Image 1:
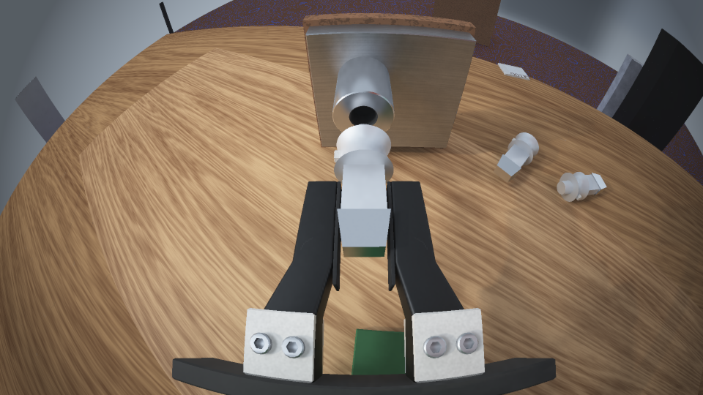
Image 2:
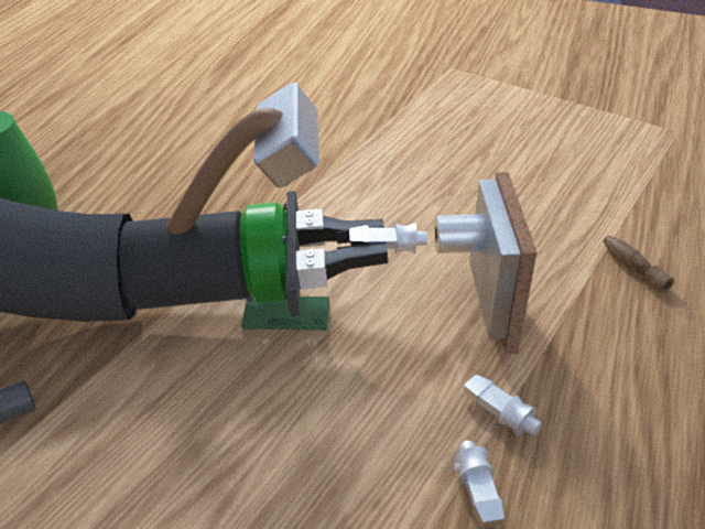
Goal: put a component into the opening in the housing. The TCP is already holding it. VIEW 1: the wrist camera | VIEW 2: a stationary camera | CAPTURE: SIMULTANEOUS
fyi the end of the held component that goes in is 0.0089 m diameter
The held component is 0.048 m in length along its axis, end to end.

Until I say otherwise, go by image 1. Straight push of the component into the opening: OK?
No. Swing the component's rear end 3.1 deg further from the camera, pivoting on its tip. Shift the component 2.6 mm nearer to the camera. Then push it straight in.
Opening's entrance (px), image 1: [363, 117]
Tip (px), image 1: [363, 132]
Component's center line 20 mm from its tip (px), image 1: [363, 171]
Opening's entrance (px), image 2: [436, 234]
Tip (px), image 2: [426, 238]
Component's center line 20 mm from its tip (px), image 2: [395, 238]
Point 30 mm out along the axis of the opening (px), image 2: [388, 236]
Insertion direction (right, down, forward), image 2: [1.00, -0.04, 0.05]
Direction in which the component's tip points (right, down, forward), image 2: [1.00, 0.00, 0.09]
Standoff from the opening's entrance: 6.1 mm
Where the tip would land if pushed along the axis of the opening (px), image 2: [436, 238]
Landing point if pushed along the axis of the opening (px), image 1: [363, 122]
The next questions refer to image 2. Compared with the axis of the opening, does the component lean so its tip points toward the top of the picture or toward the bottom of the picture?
Down
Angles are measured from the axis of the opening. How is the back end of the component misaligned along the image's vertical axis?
Tilted up
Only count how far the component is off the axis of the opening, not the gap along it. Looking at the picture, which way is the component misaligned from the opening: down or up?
Down
